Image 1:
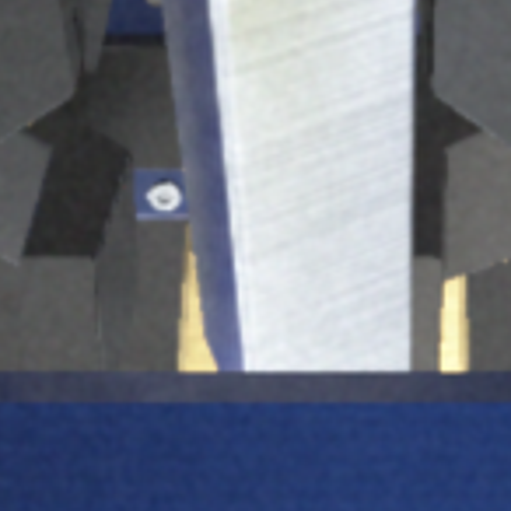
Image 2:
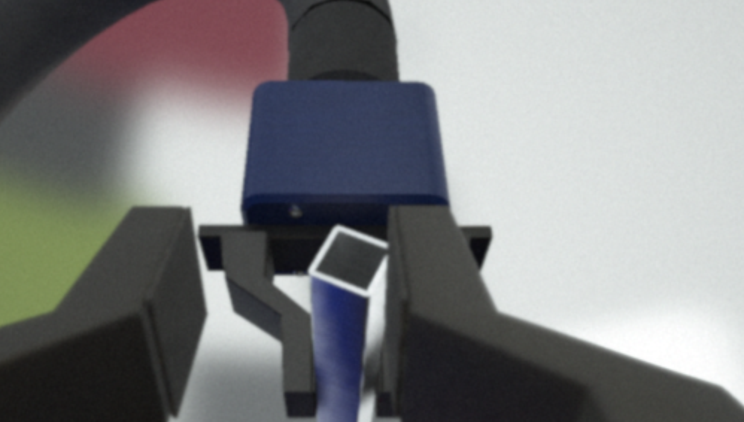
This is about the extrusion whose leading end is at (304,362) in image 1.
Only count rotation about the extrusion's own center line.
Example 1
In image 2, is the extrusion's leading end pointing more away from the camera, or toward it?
Toward
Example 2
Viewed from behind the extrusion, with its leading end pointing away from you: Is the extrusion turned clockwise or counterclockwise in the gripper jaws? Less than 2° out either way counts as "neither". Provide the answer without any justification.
Counterclockwise
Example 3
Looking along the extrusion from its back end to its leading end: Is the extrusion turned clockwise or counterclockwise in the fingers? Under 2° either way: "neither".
Counterclockwise
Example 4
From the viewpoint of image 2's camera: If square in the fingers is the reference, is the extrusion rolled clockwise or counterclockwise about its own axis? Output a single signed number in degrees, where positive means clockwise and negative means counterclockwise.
25.2
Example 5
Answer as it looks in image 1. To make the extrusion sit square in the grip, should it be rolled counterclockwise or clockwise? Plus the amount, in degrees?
Clockwise, 25.2°
